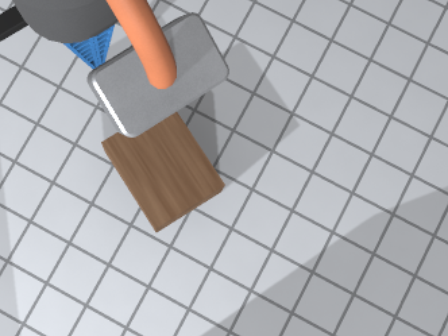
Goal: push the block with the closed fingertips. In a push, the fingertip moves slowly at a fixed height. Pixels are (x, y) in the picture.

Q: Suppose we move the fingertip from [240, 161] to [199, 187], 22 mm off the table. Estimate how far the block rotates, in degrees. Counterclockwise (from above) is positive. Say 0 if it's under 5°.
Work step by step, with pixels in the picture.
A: In the picture, it goes mostly left.
The center of mass is at [162, 167].
The push's line passes below the center of mass.
Pushing left, below the center of mass, turns it clockwise.
Answer: -18
